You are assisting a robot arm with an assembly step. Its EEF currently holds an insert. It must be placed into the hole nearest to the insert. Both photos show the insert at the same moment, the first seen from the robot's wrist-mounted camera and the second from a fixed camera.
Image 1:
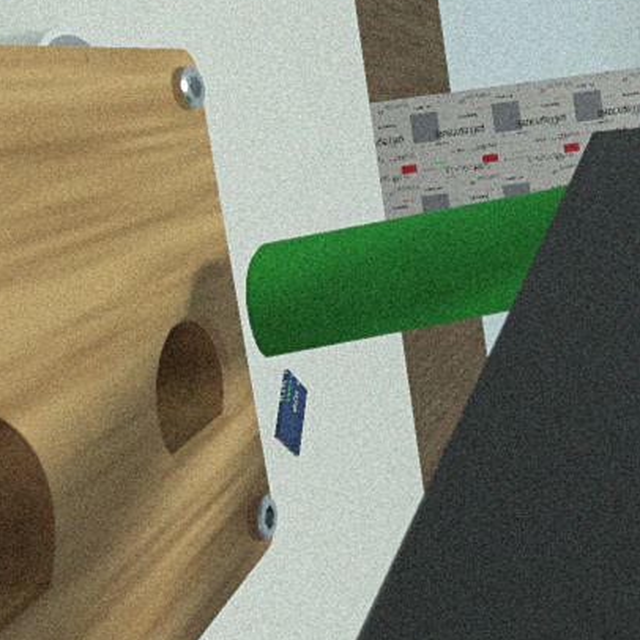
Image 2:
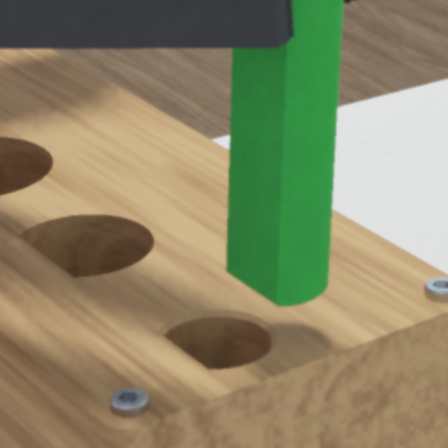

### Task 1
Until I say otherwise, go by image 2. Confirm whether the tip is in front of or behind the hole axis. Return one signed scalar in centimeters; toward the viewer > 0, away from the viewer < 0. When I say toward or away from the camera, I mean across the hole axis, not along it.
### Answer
-0.06
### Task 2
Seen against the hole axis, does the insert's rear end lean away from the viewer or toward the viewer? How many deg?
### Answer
1° away
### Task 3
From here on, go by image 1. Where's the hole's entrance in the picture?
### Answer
(197, 391)
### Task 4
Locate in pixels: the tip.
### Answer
(271, 307)
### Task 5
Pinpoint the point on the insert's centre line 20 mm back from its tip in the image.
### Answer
(418, 278)
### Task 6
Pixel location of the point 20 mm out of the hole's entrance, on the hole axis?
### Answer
(349, 371)
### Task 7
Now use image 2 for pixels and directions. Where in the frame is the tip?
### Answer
(275, 284)
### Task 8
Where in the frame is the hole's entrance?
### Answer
(215, 338)
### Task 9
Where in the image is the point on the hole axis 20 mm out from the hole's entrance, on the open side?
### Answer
(210, 228)
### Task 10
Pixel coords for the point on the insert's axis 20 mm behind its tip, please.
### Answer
(279, 170)
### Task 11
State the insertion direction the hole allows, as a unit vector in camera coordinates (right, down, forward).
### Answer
[0.02, 0.91, 0.41]
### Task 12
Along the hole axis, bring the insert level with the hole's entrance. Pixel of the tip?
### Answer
(276, 335)
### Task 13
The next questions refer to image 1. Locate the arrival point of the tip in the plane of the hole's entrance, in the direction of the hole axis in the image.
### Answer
(203, 316)
